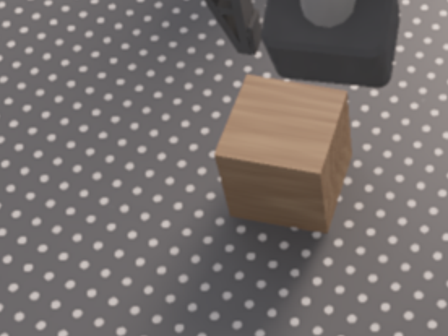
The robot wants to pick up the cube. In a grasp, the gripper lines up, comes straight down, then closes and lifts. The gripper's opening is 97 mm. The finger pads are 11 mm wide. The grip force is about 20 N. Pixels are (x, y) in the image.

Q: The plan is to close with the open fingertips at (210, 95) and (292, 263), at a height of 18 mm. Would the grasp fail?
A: Yes.
